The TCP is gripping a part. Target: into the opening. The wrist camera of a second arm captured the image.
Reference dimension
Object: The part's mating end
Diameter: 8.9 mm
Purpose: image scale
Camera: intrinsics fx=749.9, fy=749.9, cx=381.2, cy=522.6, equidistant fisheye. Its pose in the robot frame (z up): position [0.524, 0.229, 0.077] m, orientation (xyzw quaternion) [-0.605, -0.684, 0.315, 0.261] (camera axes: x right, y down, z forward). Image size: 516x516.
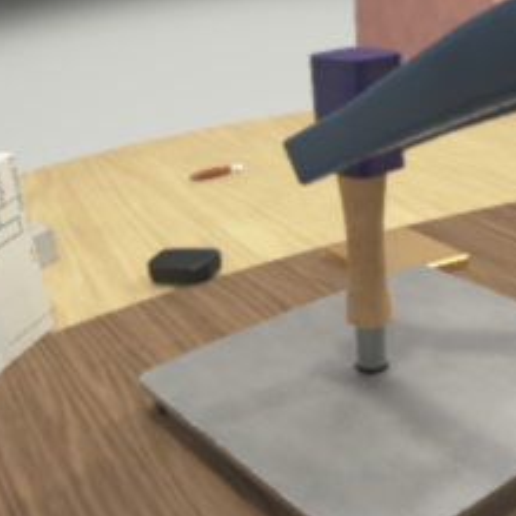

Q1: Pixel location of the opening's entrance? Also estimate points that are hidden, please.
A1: (371, 365)
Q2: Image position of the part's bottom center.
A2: (371, 361)
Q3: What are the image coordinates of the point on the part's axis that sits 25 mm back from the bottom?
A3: (367, 283)
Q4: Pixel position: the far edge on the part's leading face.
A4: (371, 353)
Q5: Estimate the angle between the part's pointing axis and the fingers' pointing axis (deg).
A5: 63°
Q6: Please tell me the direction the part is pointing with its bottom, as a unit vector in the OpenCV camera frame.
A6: [0.04, 0.71, 0.70]
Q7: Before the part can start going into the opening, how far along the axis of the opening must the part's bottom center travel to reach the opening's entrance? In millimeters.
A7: 2.5 mm
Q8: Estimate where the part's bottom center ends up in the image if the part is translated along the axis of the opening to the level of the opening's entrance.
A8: (372, 368)
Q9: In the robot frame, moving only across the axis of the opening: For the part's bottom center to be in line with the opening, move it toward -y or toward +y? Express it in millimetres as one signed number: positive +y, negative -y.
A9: -0.4
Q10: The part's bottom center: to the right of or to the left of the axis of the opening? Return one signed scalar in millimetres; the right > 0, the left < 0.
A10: 0.2
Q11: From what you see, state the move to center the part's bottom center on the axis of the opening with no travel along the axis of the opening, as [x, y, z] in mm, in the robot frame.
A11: [-1.6, -0.4, 0.0]
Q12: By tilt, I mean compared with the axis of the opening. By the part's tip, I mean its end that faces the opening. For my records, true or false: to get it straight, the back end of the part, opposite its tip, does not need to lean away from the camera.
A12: False
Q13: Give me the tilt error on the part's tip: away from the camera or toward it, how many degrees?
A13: Away from the camera, 3°
